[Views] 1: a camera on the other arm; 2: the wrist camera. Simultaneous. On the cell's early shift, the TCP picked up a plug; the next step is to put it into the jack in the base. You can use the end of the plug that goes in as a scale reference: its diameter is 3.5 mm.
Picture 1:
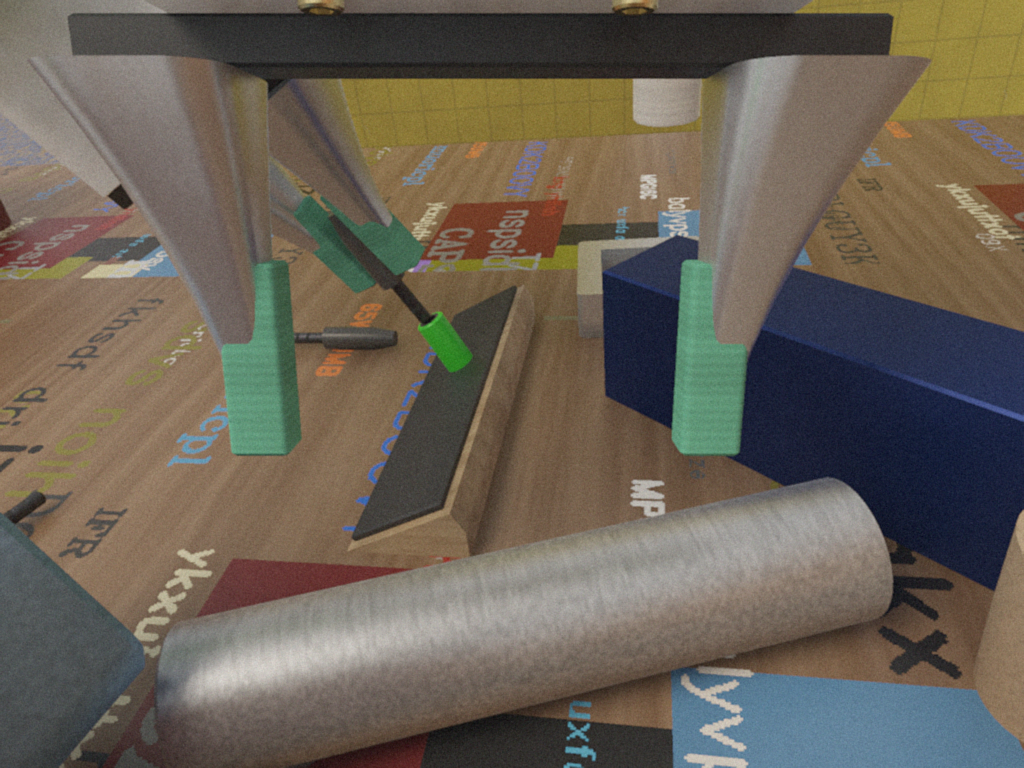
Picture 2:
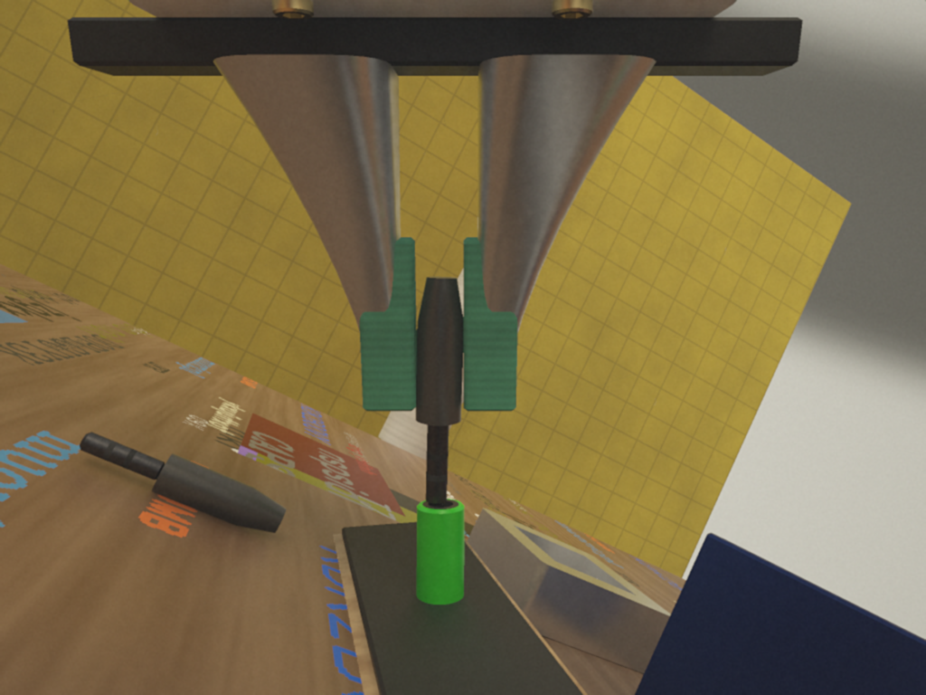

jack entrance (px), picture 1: [429, 320]
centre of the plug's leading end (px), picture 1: [426, 320]
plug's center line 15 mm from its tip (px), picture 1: [391, 277]
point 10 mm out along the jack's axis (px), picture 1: [407, 290]
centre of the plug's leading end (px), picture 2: [436, 502]
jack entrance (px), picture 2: [440, 504]
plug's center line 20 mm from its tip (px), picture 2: [439, 382]
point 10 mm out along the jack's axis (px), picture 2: [441, 443]
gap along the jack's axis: 0.03 cm
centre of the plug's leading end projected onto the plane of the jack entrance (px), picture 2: [436, 504]
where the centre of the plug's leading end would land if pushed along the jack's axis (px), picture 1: [427, 320]
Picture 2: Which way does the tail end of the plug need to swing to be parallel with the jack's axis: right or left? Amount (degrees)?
1° left
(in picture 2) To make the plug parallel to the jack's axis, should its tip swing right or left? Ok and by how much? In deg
1° right
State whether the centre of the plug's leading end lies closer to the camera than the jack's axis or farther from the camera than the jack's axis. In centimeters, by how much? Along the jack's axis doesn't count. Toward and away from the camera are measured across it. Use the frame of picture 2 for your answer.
0.01 cm closer
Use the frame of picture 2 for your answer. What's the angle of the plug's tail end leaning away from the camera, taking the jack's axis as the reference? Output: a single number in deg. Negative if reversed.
-6
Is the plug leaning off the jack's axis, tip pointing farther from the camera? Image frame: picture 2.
yes
